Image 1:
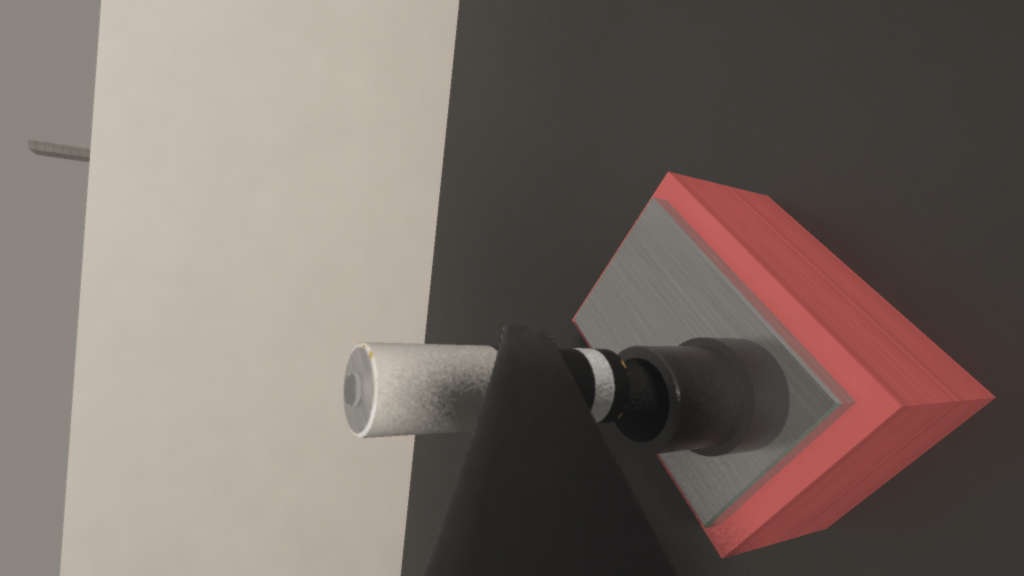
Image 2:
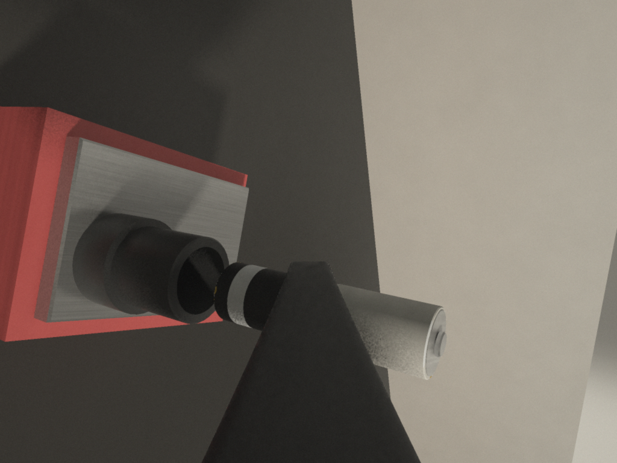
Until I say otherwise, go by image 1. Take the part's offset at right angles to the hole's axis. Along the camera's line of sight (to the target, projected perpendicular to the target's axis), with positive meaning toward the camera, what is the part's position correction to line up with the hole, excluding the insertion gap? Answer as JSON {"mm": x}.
{"mm": 1.0}

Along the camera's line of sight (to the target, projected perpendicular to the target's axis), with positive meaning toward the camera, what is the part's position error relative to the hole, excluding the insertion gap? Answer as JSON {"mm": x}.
{"mm": -1.0}

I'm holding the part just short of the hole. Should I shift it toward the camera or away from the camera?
I should shift it toward the camera.

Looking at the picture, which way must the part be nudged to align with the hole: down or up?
Down

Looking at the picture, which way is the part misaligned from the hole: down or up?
Up

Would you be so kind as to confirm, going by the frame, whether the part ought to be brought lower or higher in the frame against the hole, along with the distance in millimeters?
Lower, 3.0 mm
